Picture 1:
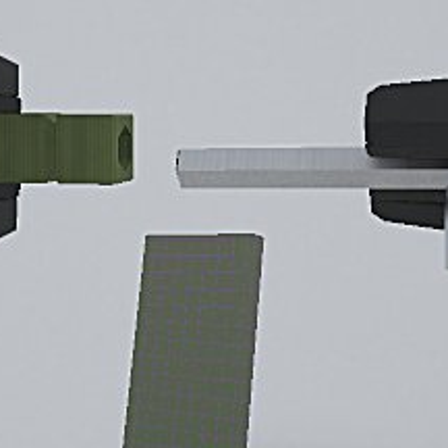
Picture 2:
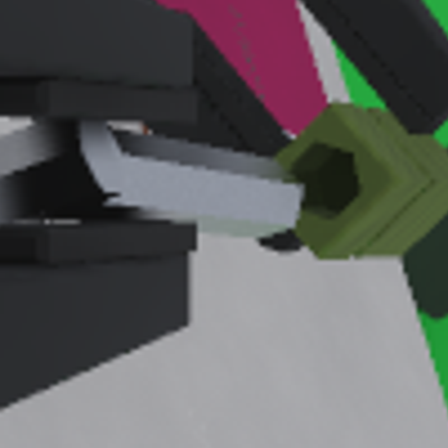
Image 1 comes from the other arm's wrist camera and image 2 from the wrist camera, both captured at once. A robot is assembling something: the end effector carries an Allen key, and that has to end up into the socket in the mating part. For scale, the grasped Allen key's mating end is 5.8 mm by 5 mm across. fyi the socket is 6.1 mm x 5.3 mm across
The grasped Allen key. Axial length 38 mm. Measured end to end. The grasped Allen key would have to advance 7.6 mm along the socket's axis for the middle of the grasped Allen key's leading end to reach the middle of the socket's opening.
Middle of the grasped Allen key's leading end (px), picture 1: (181, 166)
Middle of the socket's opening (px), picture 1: (125, 148)
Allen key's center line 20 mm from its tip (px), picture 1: (338, 165)
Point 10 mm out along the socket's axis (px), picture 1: (199, 149)
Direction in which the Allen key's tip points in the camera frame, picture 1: [-0.94, 0.02, 0.34]
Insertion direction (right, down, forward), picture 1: [-0.95, -0.01, 0.31]
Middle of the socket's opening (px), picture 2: (324, 180)
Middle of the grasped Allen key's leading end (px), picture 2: (268, 199)
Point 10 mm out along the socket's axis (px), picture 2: (279, 178)
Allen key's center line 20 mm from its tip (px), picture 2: (160, 183)
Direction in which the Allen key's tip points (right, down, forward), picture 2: [0.26, 0.06, 0.96]
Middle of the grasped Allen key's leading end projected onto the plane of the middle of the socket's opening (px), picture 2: (303, 200)
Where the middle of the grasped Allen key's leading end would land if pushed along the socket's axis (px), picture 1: (125, 165)
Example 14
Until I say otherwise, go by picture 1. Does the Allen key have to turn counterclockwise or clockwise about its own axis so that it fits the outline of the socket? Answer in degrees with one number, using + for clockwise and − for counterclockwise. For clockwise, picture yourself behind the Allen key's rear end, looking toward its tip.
-24
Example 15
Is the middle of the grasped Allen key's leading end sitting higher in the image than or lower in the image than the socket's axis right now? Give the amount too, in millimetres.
2 mm lower
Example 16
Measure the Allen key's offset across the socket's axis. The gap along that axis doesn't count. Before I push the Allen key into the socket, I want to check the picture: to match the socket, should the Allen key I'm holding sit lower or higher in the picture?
higher
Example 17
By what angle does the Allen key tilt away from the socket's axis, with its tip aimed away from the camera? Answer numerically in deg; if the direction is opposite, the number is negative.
2
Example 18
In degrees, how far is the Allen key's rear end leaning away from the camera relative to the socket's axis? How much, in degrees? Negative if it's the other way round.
-2
